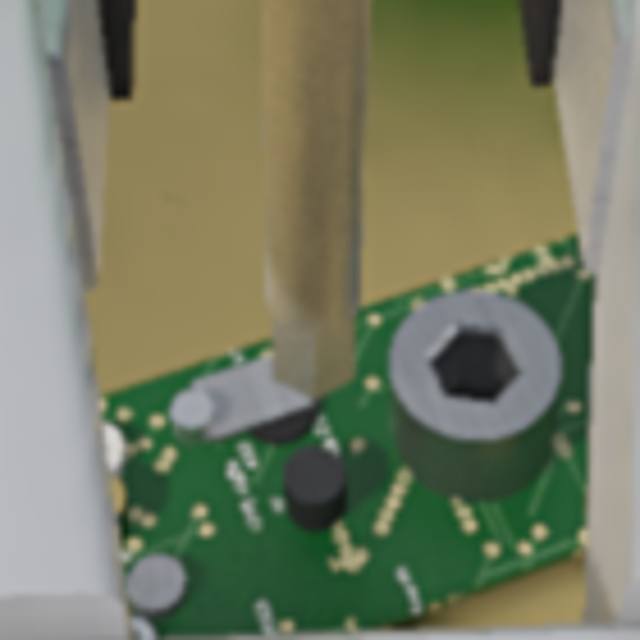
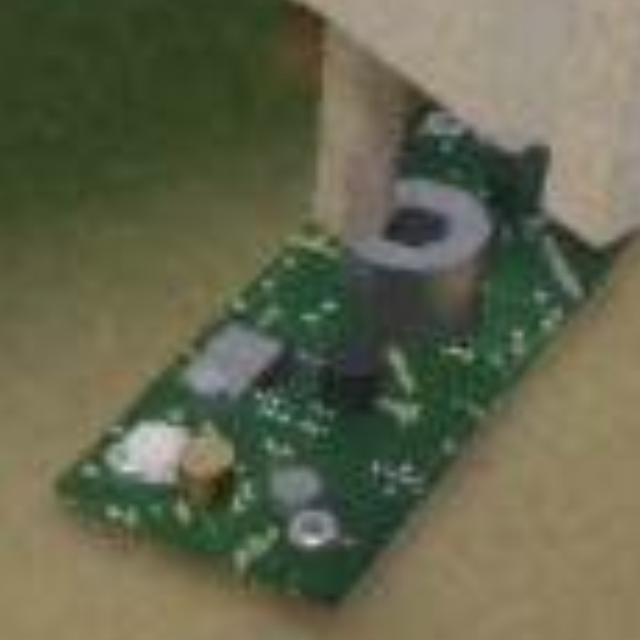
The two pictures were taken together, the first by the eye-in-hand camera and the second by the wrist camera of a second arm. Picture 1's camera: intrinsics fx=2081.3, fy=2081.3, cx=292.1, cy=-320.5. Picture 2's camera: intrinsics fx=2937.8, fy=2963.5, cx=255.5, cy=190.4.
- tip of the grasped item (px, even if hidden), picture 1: (312, 362)
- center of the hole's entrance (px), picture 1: (474, 362)
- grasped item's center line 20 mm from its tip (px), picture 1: (314, 219)
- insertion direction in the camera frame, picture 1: [0.04, 0.78, 0.62]
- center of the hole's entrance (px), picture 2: (413, 222)
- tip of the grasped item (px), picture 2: (353, 220)
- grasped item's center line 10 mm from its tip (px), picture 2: (360, 131)
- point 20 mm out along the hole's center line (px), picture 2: (422, 55)
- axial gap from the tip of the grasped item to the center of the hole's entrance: 10.5 mm
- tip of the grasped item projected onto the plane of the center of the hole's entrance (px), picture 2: (349, 308)
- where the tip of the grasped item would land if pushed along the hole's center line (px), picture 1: (316, 430)
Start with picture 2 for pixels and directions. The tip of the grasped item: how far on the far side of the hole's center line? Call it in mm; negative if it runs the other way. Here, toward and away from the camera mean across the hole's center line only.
-14.7
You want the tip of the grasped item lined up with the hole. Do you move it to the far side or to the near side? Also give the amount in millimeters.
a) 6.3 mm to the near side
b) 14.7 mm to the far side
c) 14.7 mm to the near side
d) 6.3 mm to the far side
b
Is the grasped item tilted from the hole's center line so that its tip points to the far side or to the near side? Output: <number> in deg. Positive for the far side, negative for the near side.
-1
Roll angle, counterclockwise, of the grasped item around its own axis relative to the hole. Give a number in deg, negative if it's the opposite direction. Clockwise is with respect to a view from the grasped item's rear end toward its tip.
-18
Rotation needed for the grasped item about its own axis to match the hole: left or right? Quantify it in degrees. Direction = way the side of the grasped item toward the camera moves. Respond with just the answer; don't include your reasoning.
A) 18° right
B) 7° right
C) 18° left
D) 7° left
A
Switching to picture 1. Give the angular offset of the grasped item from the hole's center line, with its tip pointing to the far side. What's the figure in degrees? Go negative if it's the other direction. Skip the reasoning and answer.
0
